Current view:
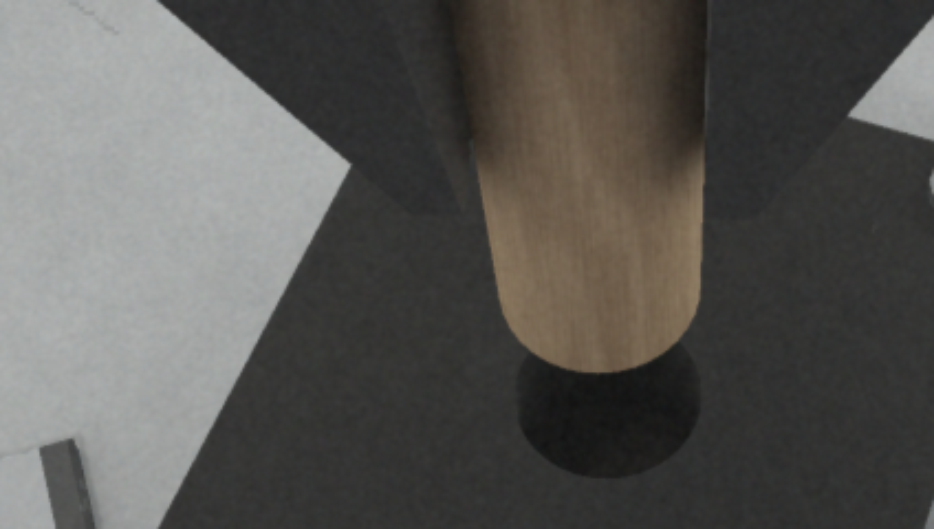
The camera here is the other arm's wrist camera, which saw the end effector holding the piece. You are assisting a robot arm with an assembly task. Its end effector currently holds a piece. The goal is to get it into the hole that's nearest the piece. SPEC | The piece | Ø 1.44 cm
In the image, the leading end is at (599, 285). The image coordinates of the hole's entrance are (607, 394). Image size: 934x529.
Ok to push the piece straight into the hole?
Yes. It's lined up and straight, so push it straight in.
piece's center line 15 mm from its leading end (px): (590, 155)
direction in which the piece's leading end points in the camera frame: [0.00, 0.42, 0.91]
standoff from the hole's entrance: 16.5 mm
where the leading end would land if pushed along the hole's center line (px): (607, 397)
